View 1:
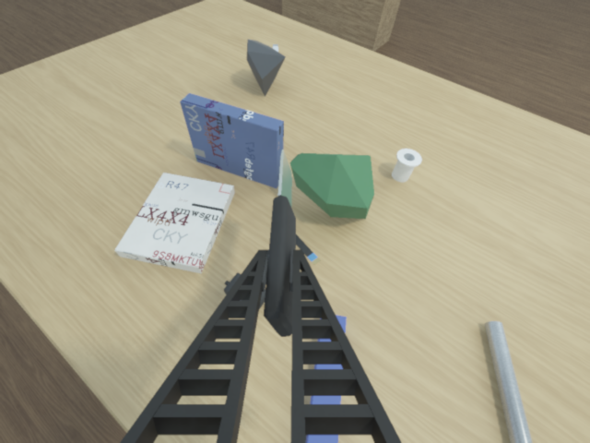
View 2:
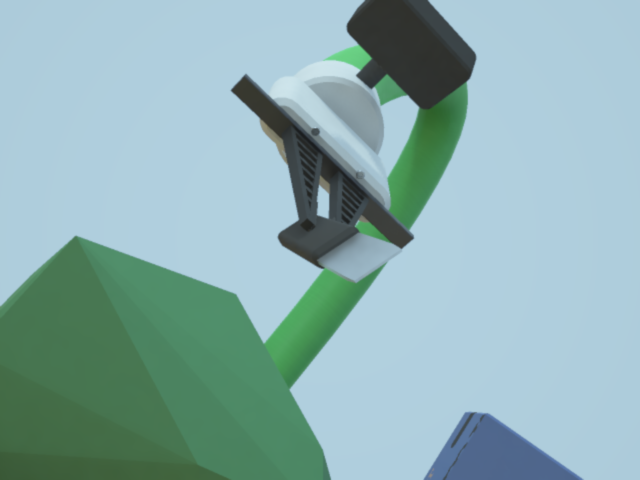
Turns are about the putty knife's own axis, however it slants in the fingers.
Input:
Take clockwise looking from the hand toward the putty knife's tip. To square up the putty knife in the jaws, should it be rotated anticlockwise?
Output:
No
